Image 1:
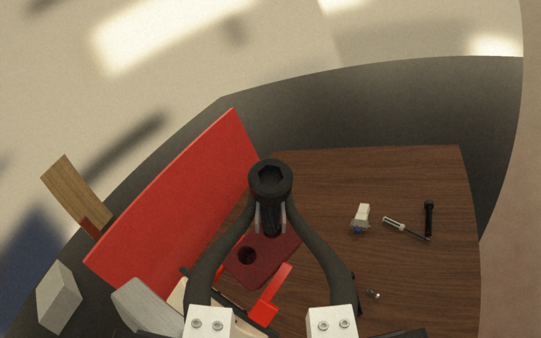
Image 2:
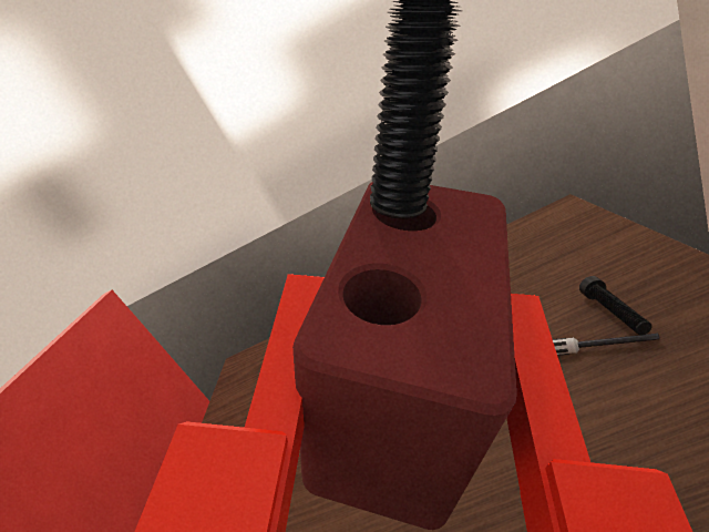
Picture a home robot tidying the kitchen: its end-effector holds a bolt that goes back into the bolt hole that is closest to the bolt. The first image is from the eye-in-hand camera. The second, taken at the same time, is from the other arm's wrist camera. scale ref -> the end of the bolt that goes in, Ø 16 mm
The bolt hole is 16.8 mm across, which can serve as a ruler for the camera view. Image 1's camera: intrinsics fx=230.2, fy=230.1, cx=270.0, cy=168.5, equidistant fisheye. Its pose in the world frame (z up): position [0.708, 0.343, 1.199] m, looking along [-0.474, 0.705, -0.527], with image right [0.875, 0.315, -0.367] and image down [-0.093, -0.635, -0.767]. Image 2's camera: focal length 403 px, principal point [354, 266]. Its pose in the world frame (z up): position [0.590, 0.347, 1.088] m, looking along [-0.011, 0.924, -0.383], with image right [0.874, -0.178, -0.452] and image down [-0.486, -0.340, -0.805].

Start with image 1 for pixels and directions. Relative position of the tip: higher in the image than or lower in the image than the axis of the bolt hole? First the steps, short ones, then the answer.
Tip at [270, 226], bolt hole at [272, 228]
Gap along the axis ≈ 0.8 mm
Pushed straight in, it lands at [270, 226]
Its miss has a component of 2.3 px toward the top of the picture
Scale that way ≈ 1.07 px/mm
Offset = 2.3 / 1.07 = 2.1 mm
=> higher
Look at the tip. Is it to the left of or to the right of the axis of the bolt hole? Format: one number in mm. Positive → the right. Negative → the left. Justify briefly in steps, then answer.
Tip at [270, 226], bolt hole at [272, 228]
Gap along the axis ≈ 0.8 mm
Pushed straight in, it lands at [270, 226]
Its miss has a component of 1.8 px to the left
Scale that way ≈ 1.11 px/mm
Offset = 1.8 / 1.11 = 1.6 mm
=> -1.6
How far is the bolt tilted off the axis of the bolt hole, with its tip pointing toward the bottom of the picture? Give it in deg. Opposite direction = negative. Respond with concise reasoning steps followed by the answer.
Tip at [270, 226]
50 mm back along its center line: [270, 205]
If it were straight, that would be at [267, 210]
The difference has a component of 4.9 px toward the top of the picture
At about 1.36 px/mm, that's 4.9 / 1.36 = 3.6 mm
Its tail end leans asin(3.6 / 50) = 4° that way, so its tip points toward the bottom of the picture
=> 4
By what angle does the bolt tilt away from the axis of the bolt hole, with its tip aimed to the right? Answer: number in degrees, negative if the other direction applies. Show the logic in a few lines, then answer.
Tip at [270, 226]
50 mm back along its center line: [270, 205]
If it were straight, that would be at [267, 210]
The difference has a component of 3.3 px to the right
At about 1.44 px/mm, that's 3.3 / 1.44 = 2.3 mm
Its tail end leans asin(2.3 / 50) = 3° that way, so its tip points to the left
=> -3
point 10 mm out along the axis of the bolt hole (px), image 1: [271, 226]
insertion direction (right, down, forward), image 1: [0.05, 0.46, 0.89]
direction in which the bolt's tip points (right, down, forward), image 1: [0.00, 0.52, 0.85]
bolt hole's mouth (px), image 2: [406, 210]
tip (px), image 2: [397, 205]
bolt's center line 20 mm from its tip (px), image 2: [407, 132]
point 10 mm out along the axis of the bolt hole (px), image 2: [411, 177]
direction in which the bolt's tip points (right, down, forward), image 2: [-0.06, 0.81, 0.58]
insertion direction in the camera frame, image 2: [-0.05, 0.76, 0.65]
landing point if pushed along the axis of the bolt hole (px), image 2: [397, 208]
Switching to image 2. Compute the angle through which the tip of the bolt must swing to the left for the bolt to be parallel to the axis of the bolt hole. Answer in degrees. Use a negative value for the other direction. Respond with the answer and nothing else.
0
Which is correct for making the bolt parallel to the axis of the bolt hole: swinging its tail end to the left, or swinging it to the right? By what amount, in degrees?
0°
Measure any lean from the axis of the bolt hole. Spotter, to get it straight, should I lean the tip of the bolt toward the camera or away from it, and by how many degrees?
Away from the camera, 5°
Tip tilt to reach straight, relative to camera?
5° away from the camera.
